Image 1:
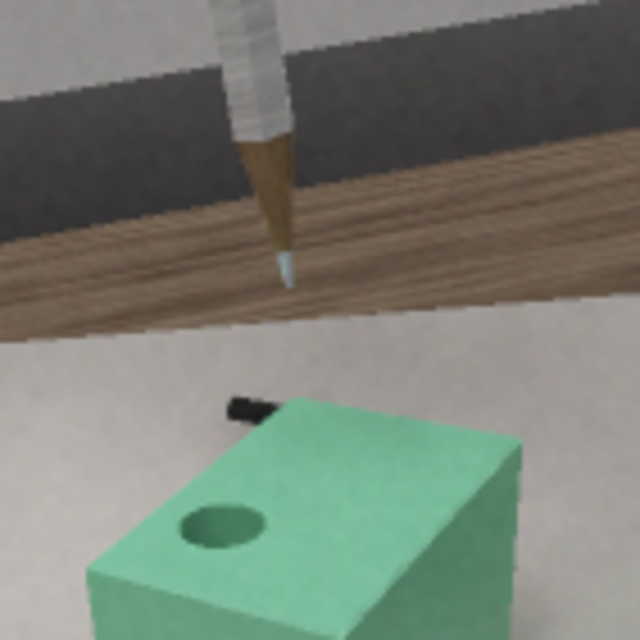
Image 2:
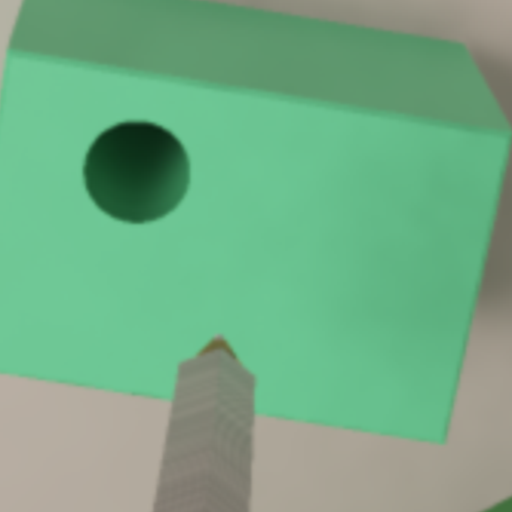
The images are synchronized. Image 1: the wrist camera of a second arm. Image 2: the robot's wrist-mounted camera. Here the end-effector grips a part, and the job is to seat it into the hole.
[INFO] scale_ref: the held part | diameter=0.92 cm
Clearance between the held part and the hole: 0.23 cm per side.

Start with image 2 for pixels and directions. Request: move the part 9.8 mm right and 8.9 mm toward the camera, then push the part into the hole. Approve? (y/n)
No. That move goes the wrong way. Tilt the part's tail end 3° right and 7° away from the camera, pivoting on its leading end. Shift the part 9.8 mm left and 8.9 mm toward the camera. Then push it straight in.
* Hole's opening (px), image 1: (221, 525)
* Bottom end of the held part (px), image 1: (290, 286)
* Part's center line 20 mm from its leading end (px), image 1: (266, 145)
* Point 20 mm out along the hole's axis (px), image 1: (213, 406)
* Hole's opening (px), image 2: (136, 172)
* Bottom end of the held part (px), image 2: (219, 337)
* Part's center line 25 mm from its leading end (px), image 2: (212, 399)
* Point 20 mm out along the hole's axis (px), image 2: (134, 220)
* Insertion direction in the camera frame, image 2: [0.02, -0.26, 0.97]
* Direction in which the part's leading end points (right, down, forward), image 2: [0.06, -0.14, 0.99]
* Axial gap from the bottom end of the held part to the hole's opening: 35.1 mm
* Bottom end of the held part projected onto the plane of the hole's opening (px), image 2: (214, 238)
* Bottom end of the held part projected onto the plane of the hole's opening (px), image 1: (297, 502)
